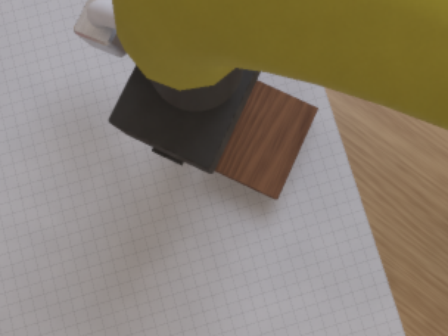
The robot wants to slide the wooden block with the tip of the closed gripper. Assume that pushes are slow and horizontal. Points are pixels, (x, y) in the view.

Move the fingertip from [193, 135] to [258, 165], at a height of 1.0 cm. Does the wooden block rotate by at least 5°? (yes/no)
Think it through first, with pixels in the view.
In the view, it goes mostly right.
The center of mass is at [263, 139].
The push's line passes below the center of mass.
Pushing right, below the center of mass, turns it counterclockwise.
Answer: yes
